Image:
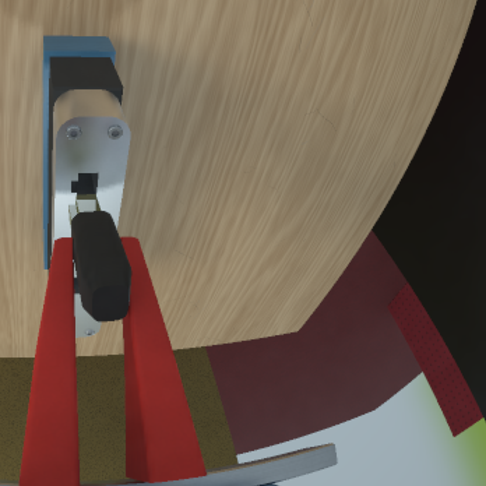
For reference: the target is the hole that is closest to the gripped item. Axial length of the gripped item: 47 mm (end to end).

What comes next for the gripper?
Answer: Swing the gripped item's rear end 3° left and 14° farther from the camera, pivoting on its tip. Roll it 2° clockwise, as seen from its rear end. Shift the gripped item 2 mm right. Then guide it straight in.
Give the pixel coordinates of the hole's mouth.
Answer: (87, 186)
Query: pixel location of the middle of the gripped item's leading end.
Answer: (85, 210)
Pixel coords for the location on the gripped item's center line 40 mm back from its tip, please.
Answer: (105, 286)
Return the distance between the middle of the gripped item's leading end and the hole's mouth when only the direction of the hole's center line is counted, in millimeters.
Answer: 12 mm
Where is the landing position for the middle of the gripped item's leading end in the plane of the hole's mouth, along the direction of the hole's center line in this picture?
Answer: (81, 186)
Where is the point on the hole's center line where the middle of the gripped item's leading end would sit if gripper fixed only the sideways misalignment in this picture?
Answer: (91, 209)
